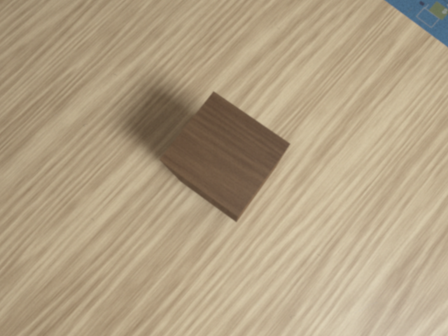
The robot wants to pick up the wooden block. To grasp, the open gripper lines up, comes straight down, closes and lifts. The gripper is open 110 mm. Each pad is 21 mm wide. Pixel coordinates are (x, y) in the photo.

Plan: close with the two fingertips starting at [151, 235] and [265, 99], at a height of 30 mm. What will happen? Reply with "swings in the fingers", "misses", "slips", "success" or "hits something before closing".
success
